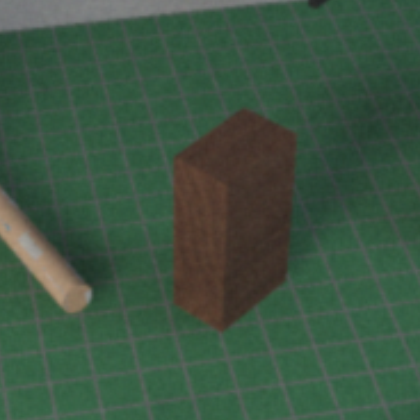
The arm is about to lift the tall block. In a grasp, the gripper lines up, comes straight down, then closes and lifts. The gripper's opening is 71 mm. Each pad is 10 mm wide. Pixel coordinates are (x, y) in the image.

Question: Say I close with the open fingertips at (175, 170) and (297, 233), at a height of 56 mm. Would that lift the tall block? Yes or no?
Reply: Yes
